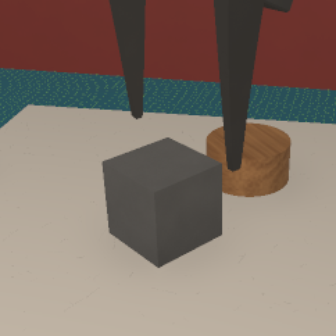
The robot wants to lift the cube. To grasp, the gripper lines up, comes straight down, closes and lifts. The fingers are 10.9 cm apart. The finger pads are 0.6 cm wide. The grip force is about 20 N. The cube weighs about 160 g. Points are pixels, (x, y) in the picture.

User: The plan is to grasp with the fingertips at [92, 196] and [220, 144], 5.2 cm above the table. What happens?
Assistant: It's held firmly, and lifts cleanly.
